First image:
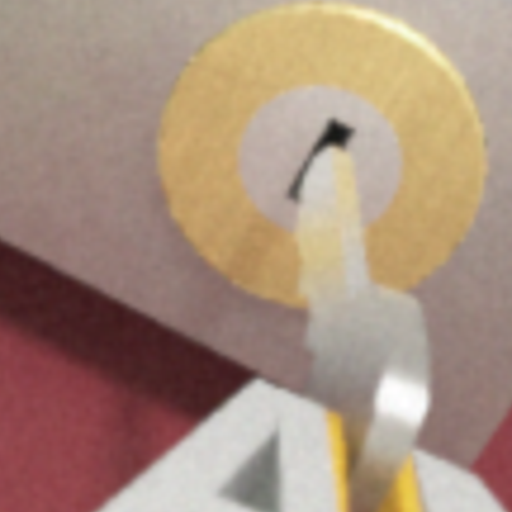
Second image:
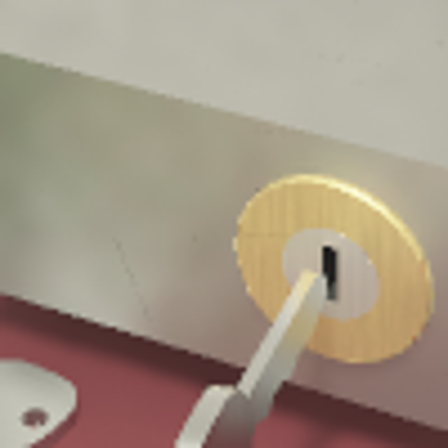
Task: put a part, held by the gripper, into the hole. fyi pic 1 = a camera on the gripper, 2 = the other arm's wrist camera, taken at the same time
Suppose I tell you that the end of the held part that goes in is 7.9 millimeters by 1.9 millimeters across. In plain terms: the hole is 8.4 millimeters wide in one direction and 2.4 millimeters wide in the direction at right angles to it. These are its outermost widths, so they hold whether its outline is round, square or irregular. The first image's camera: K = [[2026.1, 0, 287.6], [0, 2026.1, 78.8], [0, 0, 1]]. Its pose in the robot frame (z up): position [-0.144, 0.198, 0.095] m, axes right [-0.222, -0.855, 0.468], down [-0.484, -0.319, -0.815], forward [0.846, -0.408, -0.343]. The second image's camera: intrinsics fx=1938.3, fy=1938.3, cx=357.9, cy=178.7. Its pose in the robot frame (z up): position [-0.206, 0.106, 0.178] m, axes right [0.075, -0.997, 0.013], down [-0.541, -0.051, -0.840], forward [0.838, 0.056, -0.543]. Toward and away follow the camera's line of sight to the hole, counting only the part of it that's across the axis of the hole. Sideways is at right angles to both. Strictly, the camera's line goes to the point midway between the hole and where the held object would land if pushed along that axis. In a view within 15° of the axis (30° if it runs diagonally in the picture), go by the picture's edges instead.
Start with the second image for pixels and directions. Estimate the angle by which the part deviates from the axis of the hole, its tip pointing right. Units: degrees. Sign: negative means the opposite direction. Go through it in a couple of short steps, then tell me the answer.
Tip at (320, 284)
30 mm back along its center line: (240, 428)
If it were straight, that would be at (206, 421)
The difference has a component of 30.2 px right
At about 8.63 px/mm, that's 30.2 / 8.63 = 3.5 mm
Its back end leans asin(3.5 / 30) = 7° that way, so its tip points left
Answer: -7
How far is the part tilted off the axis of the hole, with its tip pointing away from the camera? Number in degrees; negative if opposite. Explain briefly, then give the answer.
If it were straight, the part would be seen about 43° from end-on
It's seen about 39° from end-on
Its back end leans 43 - 39 = 4° toward the camera, so its tip points away from the camera
Answer: +4
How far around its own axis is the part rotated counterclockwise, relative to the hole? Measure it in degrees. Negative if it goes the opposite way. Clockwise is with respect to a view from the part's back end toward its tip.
+4
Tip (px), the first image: (318, 174)
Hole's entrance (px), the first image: (320, 162)
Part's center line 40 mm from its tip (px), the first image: (347, 441)
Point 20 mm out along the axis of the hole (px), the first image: (298, 262)
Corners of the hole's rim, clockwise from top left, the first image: (331, 116), (356, 129), (309, 208), (284, 195)
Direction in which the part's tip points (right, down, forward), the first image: [-0.03, -0.39, 0.92]
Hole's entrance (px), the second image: (330, 274)
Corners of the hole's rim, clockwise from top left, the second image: (321, 244), (338, 249), (338, 302), (321, 297)
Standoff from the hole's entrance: 3.0 mm
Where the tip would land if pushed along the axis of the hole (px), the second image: (330, 272)
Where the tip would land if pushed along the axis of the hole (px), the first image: (321, 160)
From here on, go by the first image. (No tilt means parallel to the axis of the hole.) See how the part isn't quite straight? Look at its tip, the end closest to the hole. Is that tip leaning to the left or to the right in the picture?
Left
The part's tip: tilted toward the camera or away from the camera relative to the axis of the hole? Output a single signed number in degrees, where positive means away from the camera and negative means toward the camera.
-2
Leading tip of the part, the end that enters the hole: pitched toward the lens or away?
Toward the lens
